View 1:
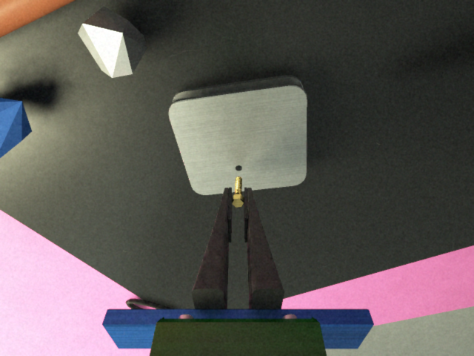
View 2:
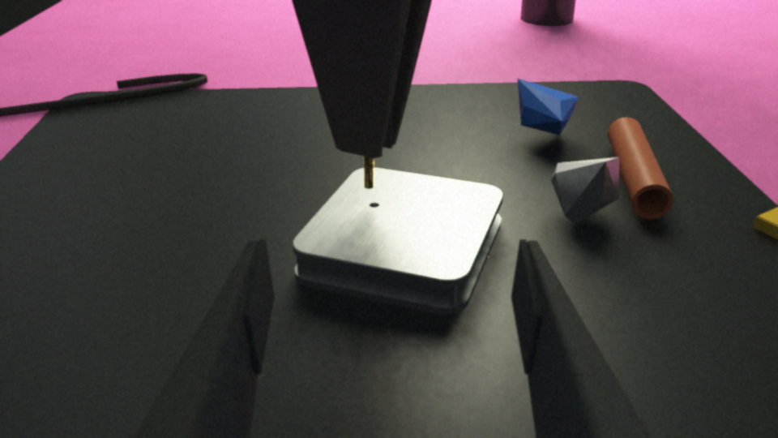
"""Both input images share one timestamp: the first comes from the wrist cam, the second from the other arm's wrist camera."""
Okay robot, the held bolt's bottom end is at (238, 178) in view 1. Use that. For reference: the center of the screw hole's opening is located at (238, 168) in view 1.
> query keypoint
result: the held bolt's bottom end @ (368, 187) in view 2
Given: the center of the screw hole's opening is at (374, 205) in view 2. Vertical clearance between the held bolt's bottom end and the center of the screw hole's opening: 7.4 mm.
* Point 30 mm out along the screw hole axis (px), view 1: (238, 203)
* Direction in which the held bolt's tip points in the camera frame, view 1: [0.03, -0.64, 0.77]
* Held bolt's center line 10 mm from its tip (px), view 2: (368, 163)
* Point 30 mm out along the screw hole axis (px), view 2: (373, 134)
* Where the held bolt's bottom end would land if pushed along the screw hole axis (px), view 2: (369, 203)
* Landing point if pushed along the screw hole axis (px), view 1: (238, 171)
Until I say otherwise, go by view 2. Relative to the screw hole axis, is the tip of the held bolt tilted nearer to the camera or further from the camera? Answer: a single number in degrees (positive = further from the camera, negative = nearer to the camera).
-1
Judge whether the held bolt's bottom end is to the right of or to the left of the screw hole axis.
Left
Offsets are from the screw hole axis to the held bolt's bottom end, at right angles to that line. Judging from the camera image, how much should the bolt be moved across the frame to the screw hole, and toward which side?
2.0 mm toward the right
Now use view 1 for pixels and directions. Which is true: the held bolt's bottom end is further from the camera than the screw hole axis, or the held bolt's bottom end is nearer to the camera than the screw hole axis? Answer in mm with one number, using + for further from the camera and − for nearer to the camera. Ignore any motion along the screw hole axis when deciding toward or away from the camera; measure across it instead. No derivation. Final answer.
2.3
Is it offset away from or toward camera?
Away
